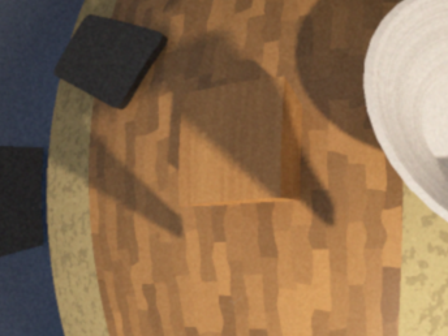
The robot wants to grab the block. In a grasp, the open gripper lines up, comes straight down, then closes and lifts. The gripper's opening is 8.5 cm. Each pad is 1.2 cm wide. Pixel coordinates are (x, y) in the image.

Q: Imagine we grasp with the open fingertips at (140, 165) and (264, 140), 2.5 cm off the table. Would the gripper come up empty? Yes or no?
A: Yes
